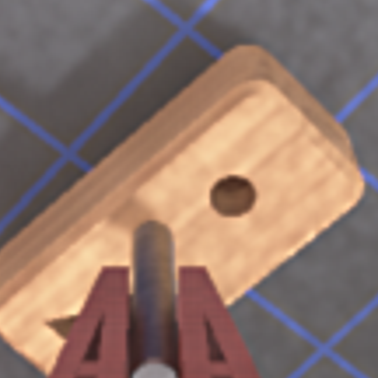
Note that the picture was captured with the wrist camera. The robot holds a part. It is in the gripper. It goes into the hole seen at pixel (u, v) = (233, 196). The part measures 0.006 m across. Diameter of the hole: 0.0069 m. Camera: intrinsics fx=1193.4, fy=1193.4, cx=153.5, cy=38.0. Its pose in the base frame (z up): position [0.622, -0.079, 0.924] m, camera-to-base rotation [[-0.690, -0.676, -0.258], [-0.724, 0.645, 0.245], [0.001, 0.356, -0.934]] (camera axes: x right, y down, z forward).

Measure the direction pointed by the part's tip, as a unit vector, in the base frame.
[0.00, 0.01, -1.00]
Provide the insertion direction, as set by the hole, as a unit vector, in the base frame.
[0.00, 0.00, -1.00]
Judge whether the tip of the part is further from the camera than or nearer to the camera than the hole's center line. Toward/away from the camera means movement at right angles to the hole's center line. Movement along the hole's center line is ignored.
further
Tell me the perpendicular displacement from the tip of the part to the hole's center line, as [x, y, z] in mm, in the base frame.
[-4.1, -12.0, 0.0]
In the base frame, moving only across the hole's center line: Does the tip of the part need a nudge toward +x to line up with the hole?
no
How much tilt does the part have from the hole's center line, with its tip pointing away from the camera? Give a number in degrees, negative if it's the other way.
0
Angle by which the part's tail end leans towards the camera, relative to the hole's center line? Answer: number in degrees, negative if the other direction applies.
0
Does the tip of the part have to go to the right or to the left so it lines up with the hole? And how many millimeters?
right, 12 mm
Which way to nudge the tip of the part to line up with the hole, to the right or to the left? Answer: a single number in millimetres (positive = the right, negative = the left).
12
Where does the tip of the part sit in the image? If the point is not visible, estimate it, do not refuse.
[152, 237]
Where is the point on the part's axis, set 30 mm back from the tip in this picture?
[154, 364]
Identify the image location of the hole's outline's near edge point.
[231, 175]
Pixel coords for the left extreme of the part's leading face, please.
[134, 239]
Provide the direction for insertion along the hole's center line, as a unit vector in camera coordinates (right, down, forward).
[0.00, -0.36, 0.93]
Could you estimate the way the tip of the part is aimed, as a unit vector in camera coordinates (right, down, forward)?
[-0.01, -0.35, 0.94]
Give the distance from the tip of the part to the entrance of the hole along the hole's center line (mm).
2 mm
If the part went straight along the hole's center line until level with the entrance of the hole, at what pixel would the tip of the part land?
[152, 229]
